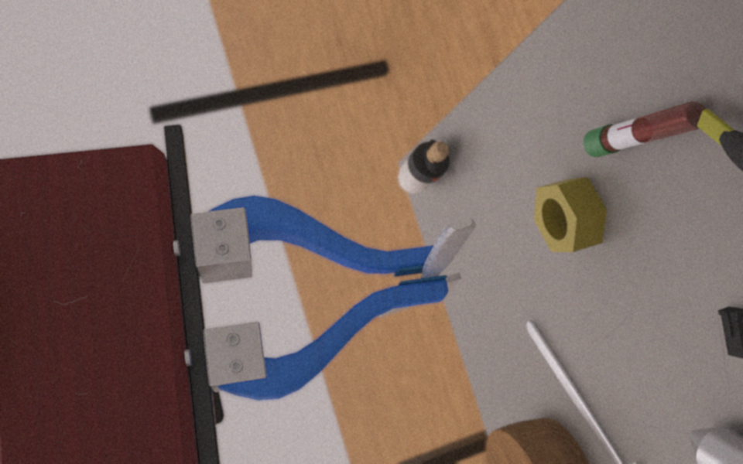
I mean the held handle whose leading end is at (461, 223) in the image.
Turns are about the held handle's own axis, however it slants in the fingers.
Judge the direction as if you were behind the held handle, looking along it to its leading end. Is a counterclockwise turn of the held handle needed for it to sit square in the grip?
Yes
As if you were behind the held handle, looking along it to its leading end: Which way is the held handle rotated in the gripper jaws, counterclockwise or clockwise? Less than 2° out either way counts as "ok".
Clockwise
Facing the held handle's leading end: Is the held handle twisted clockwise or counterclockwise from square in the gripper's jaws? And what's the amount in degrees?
Counterclockwise, 10°
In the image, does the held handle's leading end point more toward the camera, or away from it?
Toward
